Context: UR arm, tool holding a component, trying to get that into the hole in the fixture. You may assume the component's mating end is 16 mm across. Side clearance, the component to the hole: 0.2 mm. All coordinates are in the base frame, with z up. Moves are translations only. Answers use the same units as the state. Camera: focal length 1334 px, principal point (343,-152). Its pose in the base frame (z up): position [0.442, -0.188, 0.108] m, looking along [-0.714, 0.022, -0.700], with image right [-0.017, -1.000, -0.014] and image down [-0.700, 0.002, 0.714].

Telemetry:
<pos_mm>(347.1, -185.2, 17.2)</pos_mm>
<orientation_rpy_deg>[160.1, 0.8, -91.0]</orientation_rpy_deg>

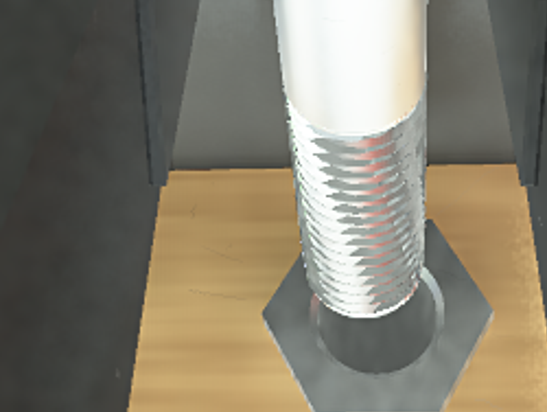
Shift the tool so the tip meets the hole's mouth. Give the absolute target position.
(336.4, -186.9, 18.8)
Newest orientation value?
[160.1, 0.8, -91.0]
